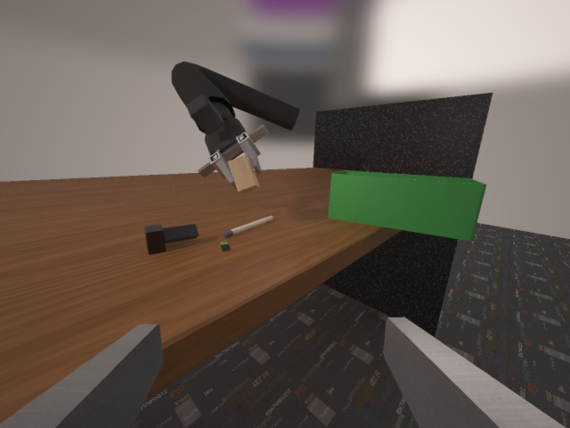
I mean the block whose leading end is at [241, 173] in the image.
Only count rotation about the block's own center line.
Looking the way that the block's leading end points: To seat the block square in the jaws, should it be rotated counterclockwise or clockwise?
clockwise
